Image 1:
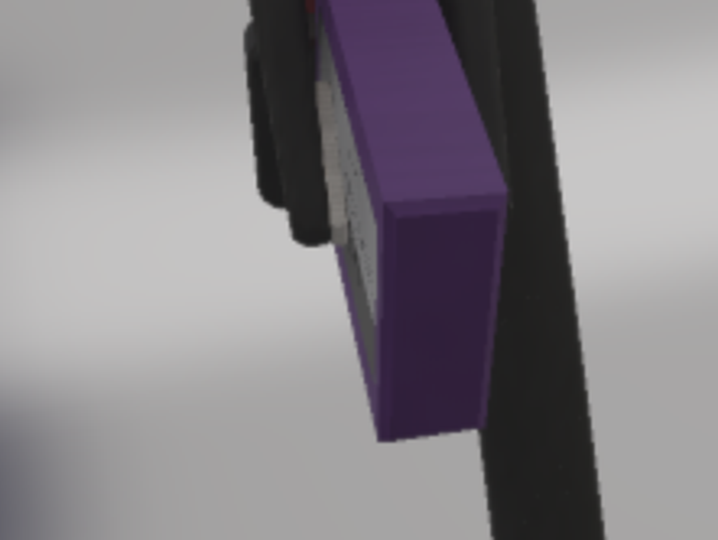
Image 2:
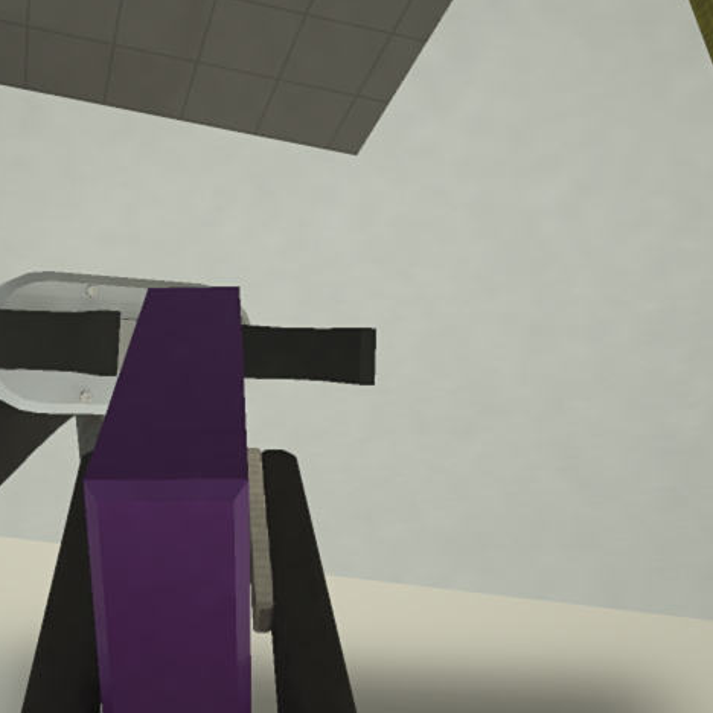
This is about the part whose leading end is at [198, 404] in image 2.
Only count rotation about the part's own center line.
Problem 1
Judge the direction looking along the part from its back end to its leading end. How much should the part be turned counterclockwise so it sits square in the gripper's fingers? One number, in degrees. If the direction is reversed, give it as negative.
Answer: -2

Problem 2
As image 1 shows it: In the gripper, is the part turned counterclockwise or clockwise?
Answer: Clockwise

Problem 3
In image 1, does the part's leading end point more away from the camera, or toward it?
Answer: Toward
